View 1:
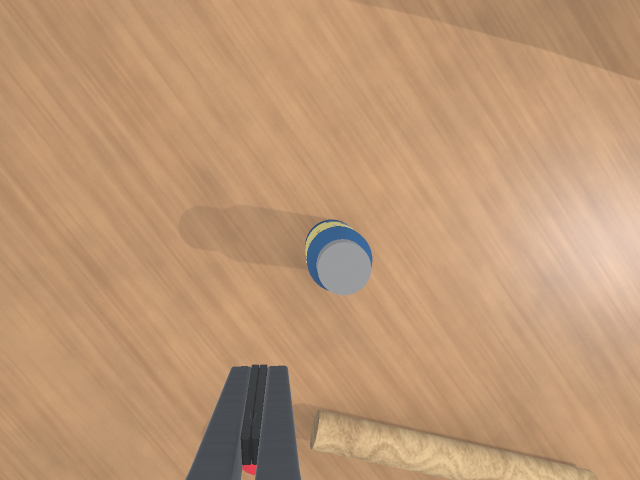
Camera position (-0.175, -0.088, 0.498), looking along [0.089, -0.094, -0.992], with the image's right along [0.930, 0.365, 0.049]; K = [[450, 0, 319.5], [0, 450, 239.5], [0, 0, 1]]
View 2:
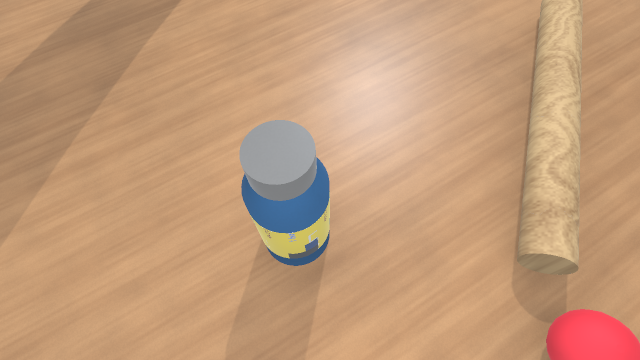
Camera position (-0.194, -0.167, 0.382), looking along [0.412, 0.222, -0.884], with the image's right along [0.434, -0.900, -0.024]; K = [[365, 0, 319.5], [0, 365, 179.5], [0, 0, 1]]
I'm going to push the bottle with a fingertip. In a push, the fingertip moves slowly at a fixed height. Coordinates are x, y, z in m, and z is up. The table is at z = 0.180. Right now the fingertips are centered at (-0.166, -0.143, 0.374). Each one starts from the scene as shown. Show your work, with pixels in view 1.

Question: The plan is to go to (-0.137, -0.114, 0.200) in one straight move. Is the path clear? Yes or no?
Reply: Path of the gripper's tip: (260, 376) to (337, 242)
Height above the table: 0.194 m to 0.020 m
After 0.107 m, a finger hits the bottle at (323, 279).
Answer: No

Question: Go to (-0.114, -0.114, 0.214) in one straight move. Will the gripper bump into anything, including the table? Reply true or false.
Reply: Path of the gripper's tip: (260, 376) to (372, 258)
Height above the table: 0.194 m to 0.034 m
After 0.111 m, a finger hits the bottle at (347, 288).
Answer: true
